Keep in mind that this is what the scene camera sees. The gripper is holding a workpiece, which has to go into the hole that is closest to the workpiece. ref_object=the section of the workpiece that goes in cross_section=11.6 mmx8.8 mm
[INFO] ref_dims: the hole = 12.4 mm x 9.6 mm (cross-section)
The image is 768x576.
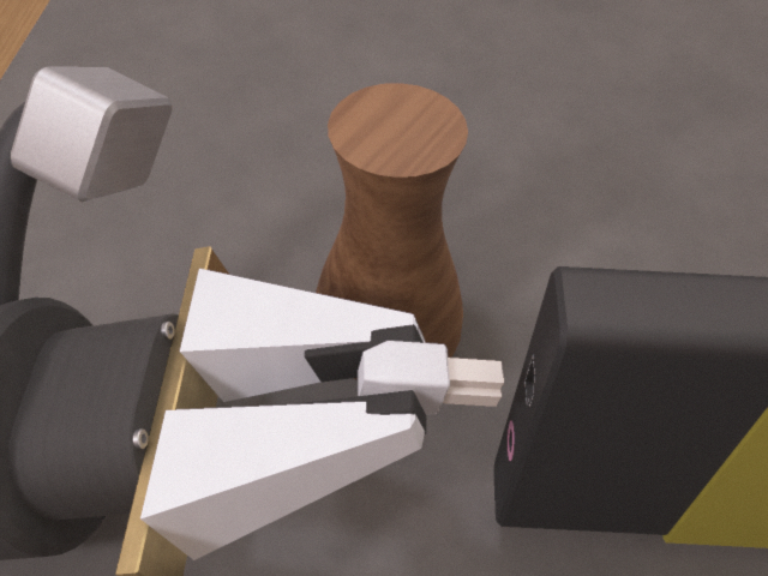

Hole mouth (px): (529, 380)
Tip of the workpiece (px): (497, 383)
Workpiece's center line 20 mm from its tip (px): (423, 379)
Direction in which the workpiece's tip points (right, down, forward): [0.98, 0.08, 0.16]
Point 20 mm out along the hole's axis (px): (454, 376)
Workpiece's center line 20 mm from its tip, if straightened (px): (421, 379)
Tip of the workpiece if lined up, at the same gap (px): (497, 378)
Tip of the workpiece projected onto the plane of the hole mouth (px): (529, 385)

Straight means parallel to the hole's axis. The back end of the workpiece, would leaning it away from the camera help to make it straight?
Yes
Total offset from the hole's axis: 0.0014 m
